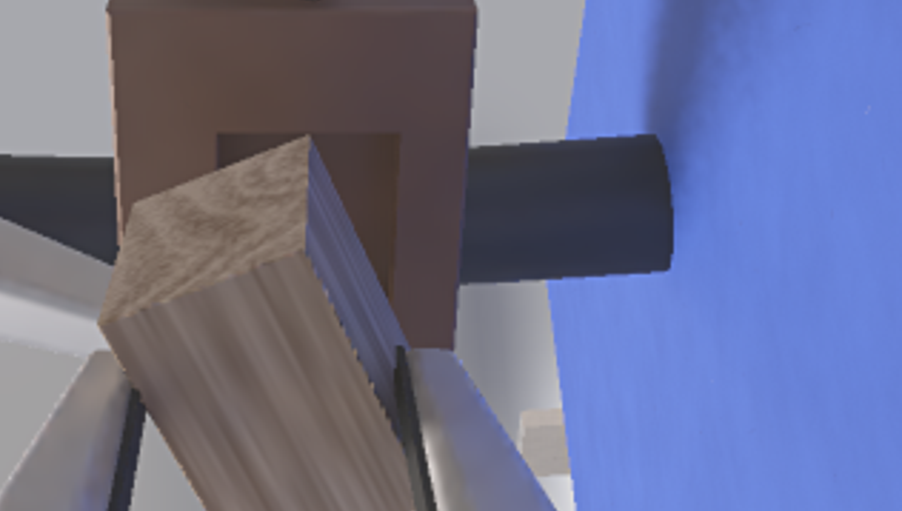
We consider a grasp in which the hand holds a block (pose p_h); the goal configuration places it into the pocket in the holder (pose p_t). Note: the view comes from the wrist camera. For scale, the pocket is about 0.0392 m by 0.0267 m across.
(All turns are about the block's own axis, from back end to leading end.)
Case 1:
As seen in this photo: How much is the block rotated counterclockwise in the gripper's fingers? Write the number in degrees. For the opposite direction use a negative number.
24
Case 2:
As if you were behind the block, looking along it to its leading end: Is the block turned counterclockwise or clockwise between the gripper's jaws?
Counterclockwise
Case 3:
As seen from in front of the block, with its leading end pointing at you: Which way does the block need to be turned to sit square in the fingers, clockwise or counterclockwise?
Counterclockwise
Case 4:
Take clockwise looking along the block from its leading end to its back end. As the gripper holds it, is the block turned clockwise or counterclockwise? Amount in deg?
Clockwise, 24°
